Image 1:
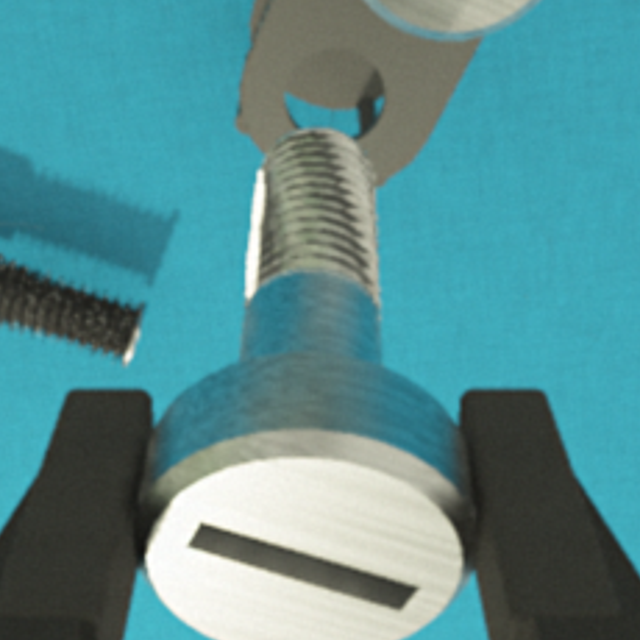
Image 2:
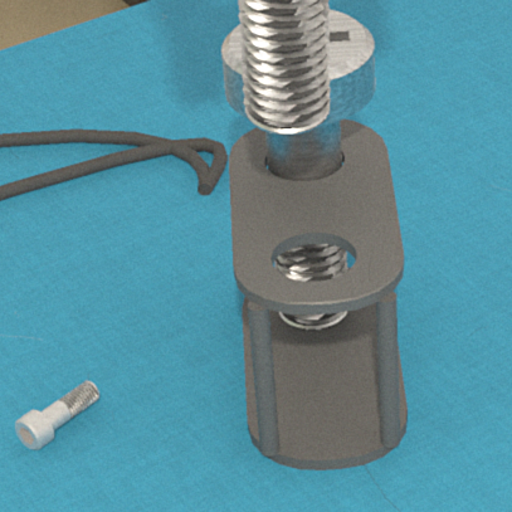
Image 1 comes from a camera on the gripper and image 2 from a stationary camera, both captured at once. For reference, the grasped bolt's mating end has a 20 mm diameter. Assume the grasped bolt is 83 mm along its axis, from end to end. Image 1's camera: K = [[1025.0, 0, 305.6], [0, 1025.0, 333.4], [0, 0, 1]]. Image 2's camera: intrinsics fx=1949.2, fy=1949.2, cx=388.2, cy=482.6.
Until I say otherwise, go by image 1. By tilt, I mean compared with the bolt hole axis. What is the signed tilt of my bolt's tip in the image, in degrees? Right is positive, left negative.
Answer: 2°

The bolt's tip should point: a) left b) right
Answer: a

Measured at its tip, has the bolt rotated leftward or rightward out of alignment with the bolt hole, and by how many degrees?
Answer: Rightward, 2°

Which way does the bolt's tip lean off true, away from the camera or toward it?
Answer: Toward

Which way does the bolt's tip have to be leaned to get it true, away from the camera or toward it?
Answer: Away

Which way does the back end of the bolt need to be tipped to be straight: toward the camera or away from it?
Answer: The back end needs to be tipped toward the camera.

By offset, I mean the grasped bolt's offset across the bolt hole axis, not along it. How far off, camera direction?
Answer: 1.0 mm too close to the camera.

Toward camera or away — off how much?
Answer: 1.0 mm toward the camera.

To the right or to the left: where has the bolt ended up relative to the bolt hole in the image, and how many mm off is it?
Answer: To the left, 4.1 mm
